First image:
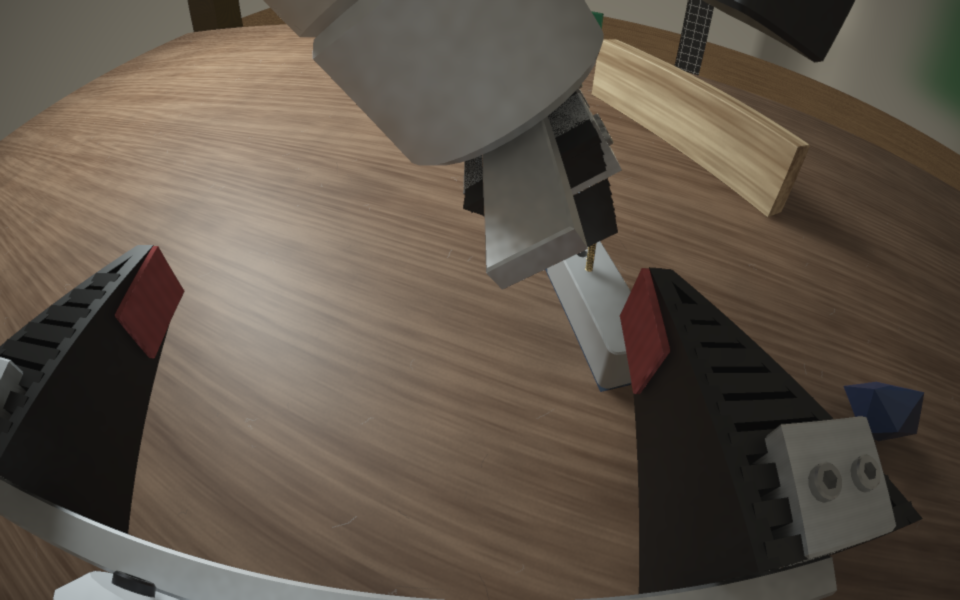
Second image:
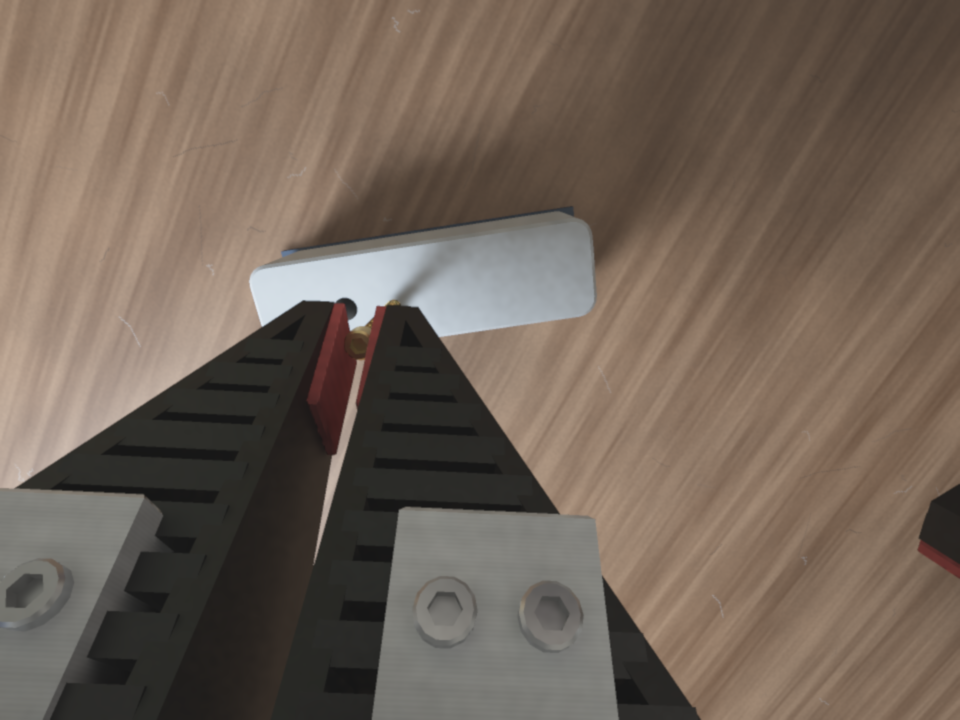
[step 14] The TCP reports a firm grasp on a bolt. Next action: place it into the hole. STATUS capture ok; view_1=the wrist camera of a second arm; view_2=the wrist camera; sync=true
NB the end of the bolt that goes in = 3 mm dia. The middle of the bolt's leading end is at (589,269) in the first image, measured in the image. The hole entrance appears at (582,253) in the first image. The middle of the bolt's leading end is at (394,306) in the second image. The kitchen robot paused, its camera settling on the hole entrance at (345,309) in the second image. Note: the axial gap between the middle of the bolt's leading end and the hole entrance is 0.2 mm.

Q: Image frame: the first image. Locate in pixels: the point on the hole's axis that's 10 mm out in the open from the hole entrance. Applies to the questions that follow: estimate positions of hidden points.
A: (584,233)
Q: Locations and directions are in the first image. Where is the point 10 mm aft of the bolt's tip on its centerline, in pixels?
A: (591,248)
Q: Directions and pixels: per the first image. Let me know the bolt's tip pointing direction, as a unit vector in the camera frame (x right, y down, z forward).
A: [0.05, 0.72, 0.70]
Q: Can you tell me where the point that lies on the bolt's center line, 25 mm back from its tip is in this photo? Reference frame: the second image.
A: (358,345)
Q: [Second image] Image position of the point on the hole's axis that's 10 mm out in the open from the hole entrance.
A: (331,322)
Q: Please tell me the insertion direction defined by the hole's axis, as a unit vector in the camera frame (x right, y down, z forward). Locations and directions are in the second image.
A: [-0.01, -0.33, 0.94]
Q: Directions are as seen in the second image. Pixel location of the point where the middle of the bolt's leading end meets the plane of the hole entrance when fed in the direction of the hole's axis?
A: (394,306)
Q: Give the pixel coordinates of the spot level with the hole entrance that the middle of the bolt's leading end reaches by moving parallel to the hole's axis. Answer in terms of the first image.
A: (588,269)
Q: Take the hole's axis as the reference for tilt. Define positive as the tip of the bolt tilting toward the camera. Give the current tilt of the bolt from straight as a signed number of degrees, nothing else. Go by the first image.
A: 3
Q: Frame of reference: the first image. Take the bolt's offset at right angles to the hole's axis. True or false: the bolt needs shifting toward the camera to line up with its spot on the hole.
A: False
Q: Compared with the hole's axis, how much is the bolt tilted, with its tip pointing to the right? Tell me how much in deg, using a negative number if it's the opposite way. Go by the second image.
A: 3
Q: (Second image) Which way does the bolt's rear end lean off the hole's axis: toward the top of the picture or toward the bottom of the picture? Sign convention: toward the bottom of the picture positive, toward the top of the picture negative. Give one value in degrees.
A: 0
